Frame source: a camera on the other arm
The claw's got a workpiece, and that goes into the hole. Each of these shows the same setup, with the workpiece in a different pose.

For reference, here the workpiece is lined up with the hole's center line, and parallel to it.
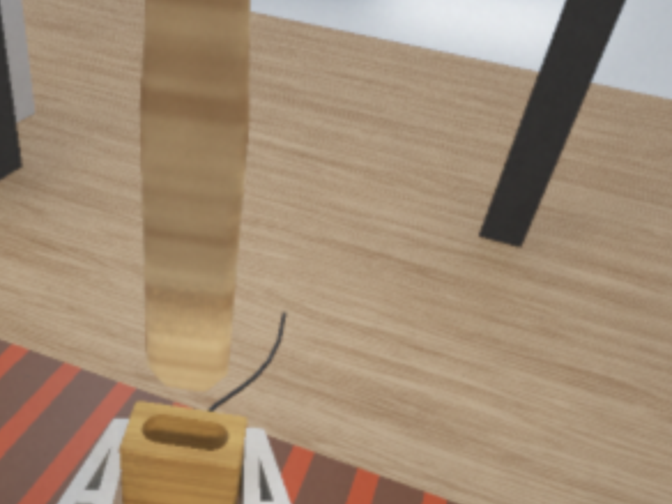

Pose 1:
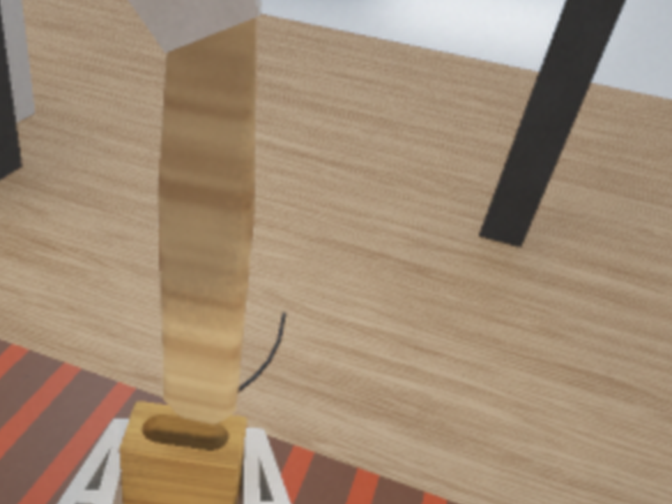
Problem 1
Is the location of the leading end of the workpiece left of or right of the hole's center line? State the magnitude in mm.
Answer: Right, 2 mm
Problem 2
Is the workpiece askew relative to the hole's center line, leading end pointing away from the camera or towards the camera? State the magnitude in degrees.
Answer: Away, 3°
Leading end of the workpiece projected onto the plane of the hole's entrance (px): [199, 416]
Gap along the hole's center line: 0 mm
